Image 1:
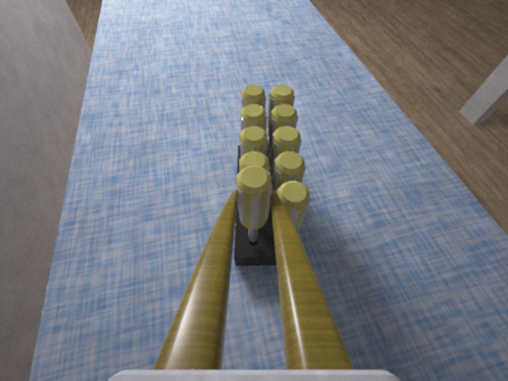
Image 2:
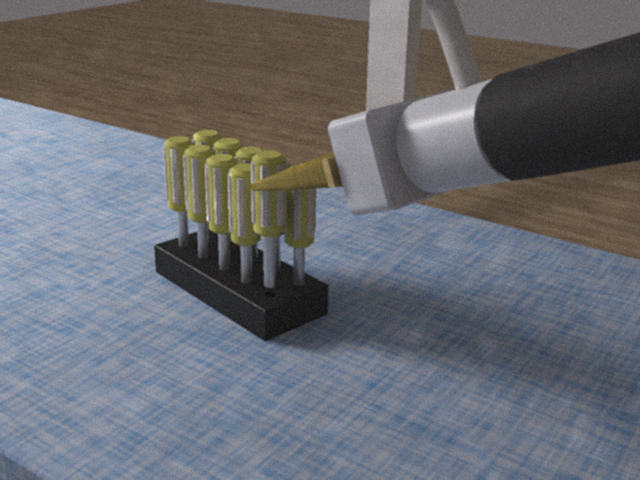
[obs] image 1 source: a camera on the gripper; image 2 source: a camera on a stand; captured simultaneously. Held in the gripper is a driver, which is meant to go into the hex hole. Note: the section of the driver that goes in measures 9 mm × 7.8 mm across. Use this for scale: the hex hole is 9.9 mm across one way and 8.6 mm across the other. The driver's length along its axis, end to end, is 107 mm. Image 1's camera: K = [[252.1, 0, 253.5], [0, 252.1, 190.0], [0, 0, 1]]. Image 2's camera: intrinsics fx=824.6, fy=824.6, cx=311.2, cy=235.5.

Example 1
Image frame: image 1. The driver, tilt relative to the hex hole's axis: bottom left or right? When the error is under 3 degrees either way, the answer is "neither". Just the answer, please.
neither
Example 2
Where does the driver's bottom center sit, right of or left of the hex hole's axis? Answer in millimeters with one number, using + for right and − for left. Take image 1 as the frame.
-0.6
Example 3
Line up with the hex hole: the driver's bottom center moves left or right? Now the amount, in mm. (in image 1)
0.6 mm right
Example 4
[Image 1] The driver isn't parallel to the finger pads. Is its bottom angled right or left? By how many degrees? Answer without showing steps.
1 degree left
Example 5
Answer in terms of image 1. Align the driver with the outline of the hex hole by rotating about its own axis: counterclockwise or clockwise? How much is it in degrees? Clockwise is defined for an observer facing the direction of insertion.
Unclear from this view: somewhere between 21 degrees clockwise and 8 degrees counterclockwise. I'd look again from closer, or from another side.
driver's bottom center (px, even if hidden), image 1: [252, 238]
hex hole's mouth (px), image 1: [253, 241]
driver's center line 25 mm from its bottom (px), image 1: [253, 228]
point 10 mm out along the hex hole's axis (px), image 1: [253, 237]
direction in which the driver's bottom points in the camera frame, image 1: [-0.01, 0.55, 0.84]
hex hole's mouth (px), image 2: [270, 294]
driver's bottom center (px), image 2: [269, 285]
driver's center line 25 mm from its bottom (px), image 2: [269, 256]
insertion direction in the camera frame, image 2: [-0.01, 0.91, 0.41]
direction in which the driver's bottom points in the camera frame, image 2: [-0.01, 0.91, 0.41]
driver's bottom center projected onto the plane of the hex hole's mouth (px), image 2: [269, 294]
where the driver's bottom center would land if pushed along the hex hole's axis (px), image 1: [252, 241]
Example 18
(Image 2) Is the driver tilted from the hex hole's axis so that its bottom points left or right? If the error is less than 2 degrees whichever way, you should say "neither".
neither
